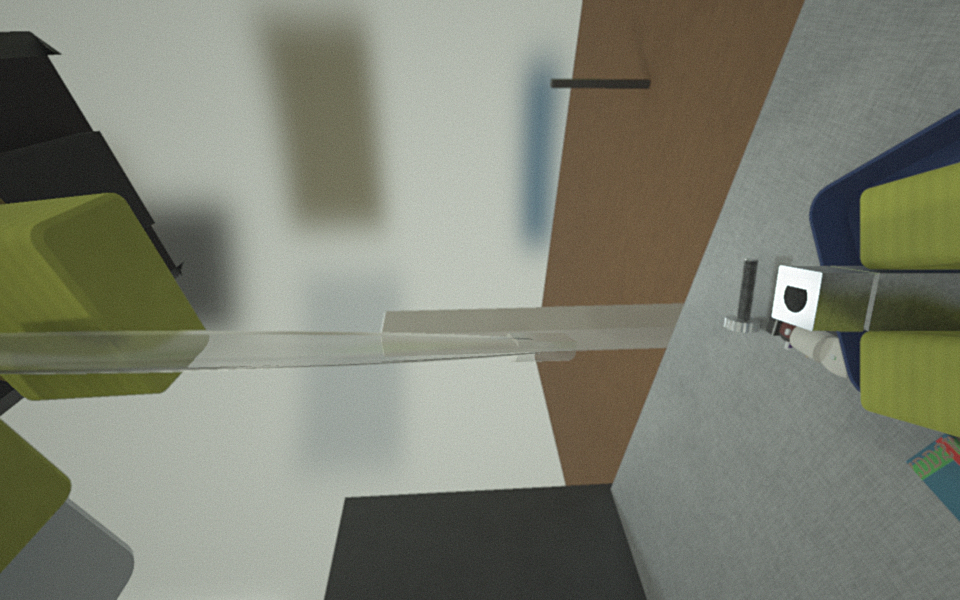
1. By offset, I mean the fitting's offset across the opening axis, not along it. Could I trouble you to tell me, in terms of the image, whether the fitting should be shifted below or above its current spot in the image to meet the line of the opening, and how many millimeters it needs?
Above, 6.3 mm
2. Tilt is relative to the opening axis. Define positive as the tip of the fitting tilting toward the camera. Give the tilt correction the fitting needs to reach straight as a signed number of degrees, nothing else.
21
